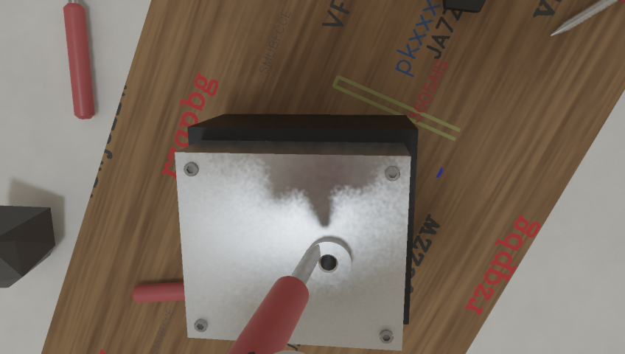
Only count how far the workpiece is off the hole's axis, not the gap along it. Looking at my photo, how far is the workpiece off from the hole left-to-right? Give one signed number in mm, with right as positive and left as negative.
-4 mm

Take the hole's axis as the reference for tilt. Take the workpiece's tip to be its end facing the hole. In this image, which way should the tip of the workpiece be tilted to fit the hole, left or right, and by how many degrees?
Left, 7 degrees

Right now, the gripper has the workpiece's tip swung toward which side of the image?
Right

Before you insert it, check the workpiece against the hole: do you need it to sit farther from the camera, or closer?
Farther

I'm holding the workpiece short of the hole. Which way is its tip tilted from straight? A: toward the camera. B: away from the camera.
A
